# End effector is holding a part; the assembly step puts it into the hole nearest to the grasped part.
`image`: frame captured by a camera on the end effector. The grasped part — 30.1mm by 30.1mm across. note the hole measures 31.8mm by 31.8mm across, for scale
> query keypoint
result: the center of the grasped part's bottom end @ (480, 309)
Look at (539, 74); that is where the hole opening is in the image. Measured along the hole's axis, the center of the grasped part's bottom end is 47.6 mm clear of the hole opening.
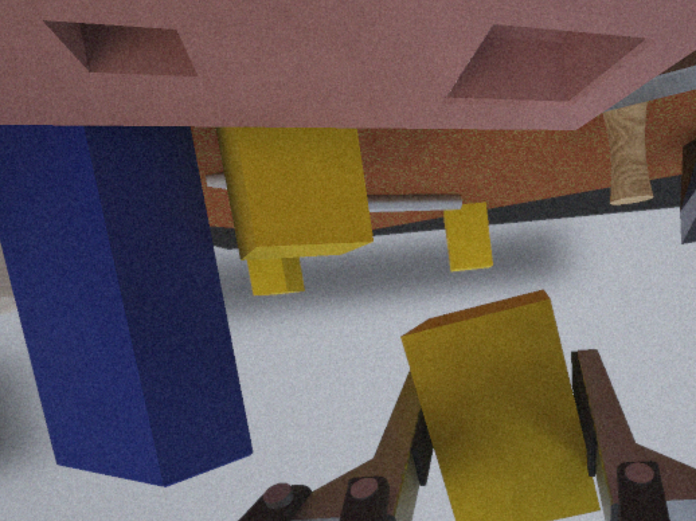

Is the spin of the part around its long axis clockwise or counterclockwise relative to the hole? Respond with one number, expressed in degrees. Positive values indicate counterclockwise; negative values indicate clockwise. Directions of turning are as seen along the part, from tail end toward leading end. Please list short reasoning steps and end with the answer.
Across its leading end, its midline runs from (416, 326) to (546, 293)
Matched to the hole, that would run from (416, 328) to (539, 292)
So it's rolled about 25° counterclockwise
So: 25
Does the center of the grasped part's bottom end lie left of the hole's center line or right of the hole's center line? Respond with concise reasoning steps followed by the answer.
Leading end at (480, 309), hole at (539, 74)
Gap along the axis ≈ 47.6 mm
Pushed straight in, it lands at (453, 83)
Its miss has a component of 86.4 px left
Scale that way ≈ 4.77 px/mm
Offset = 86.4 / 4.77 = 18.1 mm
So: left
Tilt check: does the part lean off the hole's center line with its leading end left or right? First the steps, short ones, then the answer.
Leading end at (480, 309)
30 mm back along its center line: (513, 433)
If it were straight, that would be at (496, 439)
The difference has a component of 17.5 px right
At about 4.29 px/mm, that's 17.5 / 4.29 = 4.1 mm
Its tail end leans asin(4.1 / 30) = 8° that way, so its leading end points left
So: left
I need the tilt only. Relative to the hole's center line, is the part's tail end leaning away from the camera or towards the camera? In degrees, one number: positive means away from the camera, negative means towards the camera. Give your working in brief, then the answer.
Leading end at (480, 309)
30 mm back along its center line: (513, 433)
If it were straight, that would be at (496, 439)
The difference has a component of 2.0 px away from the camera
At about 1.32 px/mm, that's 2.0 / 1.32 = 1.5 mm
Its tail end leans asin(1.5 / 30) = 3° that way, so its leading end points towards the camera
So: 3
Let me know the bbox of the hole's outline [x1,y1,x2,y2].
[446, 27, 650, 105]
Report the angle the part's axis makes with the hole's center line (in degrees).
8
